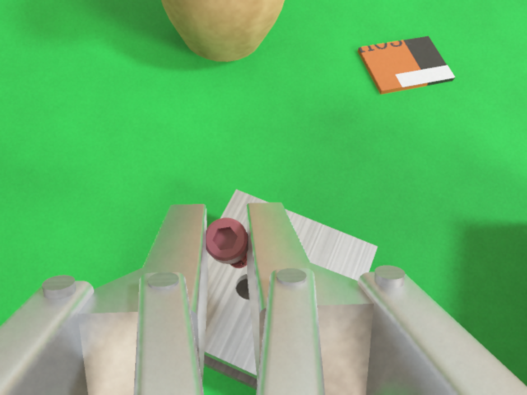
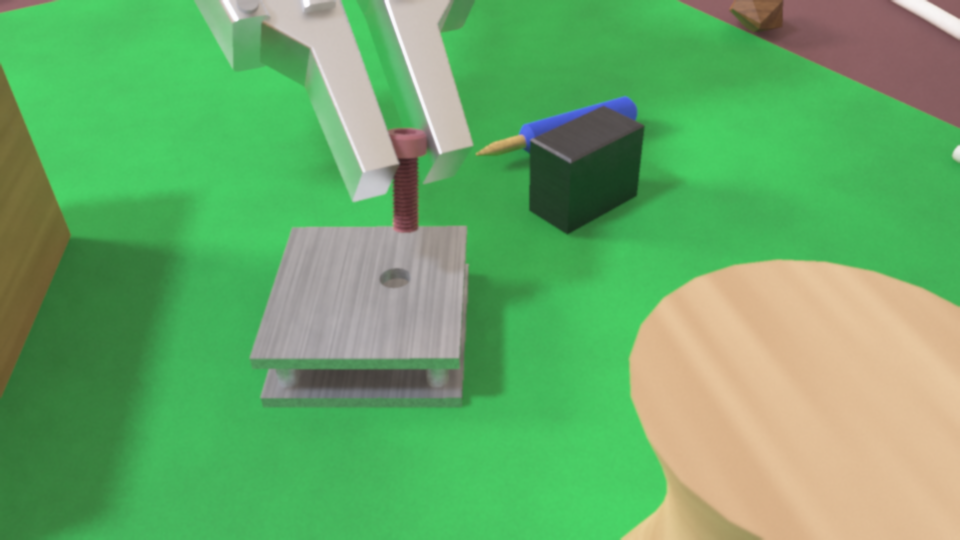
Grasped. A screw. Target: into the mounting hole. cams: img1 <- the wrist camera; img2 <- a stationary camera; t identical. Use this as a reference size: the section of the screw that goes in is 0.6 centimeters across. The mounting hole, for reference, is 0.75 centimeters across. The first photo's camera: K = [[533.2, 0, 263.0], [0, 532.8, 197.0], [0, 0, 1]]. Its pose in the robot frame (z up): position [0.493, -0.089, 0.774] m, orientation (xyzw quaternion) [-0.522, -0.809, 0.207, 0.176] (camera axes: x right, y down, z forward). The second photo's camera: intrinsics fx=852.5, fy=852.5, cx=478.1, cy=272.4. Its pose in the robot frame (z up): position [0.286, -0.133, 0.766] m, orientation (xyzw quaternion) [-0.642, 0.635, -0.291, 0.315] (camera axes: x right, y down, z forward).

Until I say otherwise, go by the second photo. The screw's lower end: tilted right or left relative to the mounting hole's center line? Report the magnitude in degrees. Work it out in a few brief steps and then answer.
Lower end at [405, 229]
20 mm back along its center line: [405, 141]
If it were straight, that would be at [398, 152]
The difference has a component of 8.4 px right
At about 4.7 px/mm, that's 8.4 / 4.7 = 1.8 mm
Its top leans asin(1.8 / 20) = 5° that way, so its lower end points left
Answer: 5° left

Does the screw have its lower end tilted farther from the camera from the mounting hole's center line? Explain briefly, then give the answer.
If it were straight, the screw would be seen about 54° from end-on
It's seen about 71° from end-on
Its top leans 71 - 54 = 17° farther from the camera, so its lower end points closer to the camera
Answer: No

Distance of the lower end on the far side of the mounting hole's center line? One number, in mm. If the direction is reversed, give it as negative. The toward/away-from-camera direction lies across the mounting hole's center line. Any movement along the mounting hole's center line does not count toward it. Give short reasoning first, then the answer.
The second photo: lower end at [405, 229], mounting hole at [395, 278]
The first photo: lower end at [239, 257], mounting hole at [249, 286]
Let g be the gap along the axis, d the offset away from the second photo's camera, and s the offset to the right in the second photo
s ≈ 3.6 mm
In the second photo it looks 10.7 mm out along the axis: 0.78 g + 0.63 d - 0.01 s = 10.7
In the first photo it looks 6.9 mm out along the axis: 0.37 g - 0.92 d + 0.13 s = 6.9
Solving: g = 14.7 mm, d = -1.1 mm
Answer: -1.1
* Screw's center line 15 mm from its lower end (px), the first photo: [230, 245]
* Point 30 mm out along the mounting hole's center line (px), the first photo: [255, 236]
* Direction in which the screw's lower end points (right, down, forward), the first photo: [0.09, 0.28, 0.95]
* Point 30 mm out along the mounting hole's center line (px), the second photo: [382, 170]
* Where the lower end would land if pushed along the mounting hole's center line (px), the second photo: [410, 279]
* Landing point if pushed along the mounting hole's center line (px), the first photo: [237, 279]

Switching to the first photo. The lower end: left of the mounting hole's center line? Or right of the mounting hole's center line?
Left

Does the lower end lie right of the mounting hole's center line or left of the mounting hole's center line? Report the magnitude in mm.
3.4 mm left

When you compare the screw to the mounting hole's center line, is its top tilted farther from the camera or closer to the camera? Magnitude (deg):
15° closer
